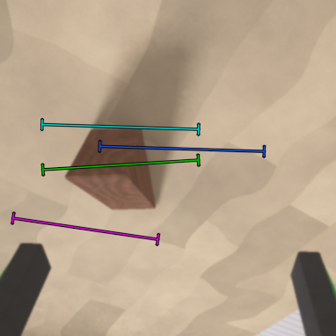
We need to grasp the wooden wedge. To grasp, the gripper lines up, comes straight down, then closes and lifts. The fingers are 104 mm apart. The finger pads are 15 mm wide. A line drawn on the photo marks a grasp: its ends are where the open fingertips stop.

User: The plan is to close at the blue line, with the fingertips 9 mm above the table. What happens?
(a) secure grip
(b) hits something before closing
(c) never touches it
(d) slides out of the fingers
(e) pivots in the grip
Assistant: b
